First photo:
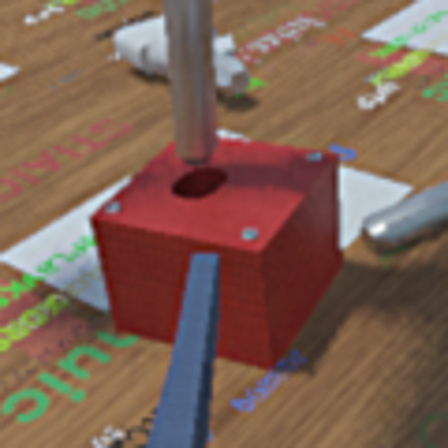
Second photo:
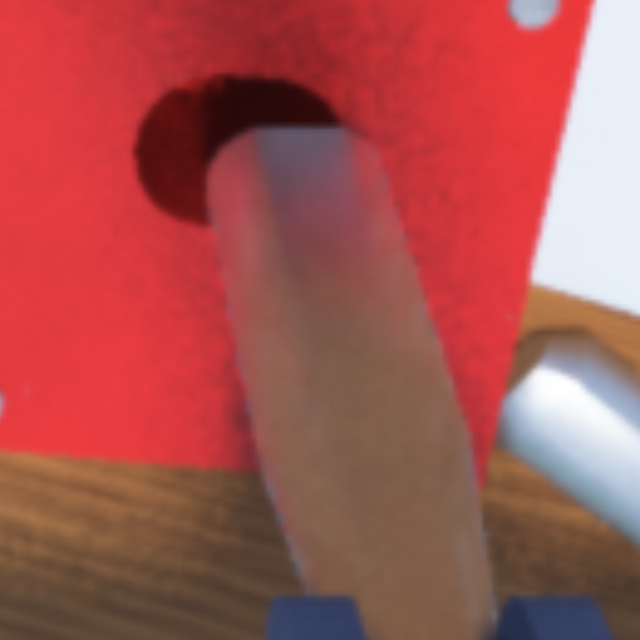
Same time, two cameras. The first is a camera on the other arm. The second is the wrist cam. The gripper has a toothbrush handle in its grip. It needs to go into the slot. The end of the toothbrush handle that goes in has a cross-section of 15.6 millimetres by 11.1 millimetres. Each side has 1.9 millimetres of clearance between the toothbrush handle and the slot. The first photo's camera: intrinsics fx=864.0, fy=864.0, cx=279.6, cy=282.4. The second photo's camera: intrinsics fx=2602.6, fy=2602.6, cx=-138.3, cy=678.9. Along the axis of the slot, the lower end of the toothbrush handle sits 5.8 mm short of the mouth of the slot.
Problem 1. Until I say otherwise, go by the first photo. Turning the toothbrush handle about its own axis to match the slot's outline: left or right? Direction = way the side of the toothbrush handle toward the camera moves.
left
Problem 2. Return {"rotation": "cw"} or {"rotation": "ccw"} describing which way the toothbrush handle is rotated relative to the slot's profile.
{"rotation": "ccw"}
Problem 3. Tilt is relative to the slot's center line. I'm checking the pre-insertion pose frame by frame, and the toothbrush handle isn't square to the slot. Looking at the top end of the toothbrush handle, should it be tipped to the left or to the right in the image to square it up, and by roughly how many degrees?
To the left, about 4°
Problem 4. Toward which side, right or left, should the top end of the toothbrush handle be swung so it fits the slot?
left
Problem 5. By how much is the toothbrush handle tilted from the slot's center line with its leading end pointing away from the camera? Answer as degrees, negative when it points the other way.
1
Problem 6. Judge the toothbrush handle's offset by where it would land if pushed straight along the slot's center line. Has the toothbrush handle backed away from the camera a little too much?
Yes
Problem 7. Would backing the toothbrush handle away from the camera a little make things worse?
Yes
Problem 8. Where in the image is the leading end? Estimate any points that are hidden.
[198, 158]
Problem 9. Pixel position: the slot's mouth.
[199, 182]
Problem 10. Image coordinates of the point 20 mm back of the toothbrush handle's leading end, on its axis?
[194, 96]
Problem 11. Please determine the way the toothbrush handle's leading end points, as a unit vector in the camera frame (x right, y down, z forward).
[0.01, 0.80, 0.60]
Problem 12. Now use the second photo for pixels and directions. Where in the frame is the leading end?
[288, 164]
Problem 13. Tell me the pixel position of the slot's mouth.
[239, 153]
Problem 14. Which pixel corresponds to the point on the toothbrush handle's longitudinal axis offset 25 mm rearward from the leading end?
[325, 302]
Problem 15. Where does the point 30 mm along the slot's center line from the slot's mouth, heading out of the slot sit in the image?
[270, 295]
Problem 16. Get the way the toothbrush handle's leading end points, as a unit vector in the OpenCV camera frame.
[0.01, -0.61, 0.79]
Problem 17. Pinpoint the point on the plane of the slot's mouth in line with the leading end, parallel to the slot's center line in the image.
[282, 139]
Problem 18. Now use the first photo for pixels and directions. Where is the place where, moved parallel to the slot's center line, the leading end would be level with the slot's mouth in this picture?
[200, 175]
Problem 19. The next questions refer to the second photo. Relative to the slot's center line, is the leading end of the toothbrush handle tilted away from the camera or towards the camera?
towards
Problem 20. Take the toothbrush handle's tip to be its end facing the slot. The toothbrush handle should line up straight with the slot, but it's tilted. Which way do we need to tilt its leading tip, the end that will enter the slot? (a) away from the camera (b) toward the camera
a
